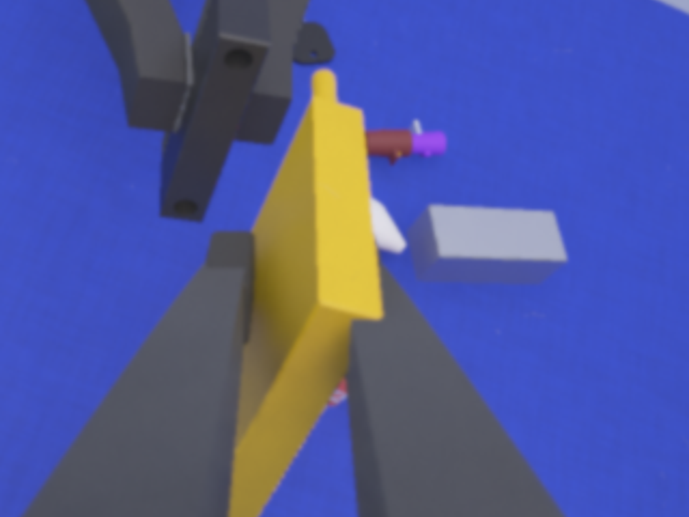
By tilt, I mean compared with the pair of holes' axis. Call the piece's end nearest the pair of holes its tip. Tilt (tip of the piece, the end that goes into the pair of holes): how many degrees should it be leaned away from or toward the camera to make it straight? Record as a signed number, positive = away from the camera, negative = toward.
-10.2°
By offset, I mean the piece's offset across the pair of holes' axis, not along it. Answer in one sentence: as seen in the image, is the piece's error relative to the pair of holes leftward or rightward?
Its error is rightward.
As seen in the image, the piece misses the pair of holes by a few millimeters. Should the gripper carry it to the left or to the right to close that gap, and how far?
To the left, 15 mm
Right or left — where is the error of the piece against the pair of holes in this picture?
Right
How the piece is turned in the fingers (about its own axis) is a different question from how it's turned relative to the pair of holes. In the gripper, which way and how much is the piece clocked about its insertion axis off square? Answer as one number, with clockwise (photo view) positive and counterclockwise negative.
20.2°
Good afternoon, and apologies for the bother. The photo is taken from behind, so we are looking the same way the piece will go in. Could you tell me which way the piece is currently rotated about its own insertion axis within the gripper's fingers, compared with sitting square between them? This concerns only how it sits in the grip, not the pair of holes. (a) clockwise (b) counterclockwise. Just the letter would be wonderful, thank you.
a
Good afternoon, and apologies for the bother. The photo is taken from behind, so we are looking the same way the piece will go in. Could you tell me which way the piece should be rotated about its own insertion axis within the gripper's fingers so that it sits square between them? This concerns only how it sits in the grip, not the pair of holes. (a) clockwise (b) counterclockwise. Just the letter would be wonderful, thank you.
b
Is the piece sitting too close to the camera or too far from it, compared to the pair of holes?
Too far
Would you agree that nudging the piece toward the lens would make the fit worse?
No
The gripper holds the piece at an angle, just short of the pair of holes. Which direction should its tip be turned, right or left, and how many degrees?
Left, 3.5 degrees
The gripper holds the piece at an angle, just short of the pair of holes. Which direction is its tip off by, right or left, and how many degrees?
Right, 3.5 degrees
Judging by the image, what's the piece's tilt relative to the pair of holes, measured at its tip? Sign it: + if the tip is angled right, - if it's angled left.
3.5°
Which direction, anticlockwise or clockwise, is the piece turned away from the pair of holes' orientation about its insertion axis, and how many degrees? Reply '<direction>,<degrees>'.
clockwise,3.1
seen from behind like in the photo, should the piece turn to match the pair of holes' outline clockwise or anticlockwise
anticlockwise
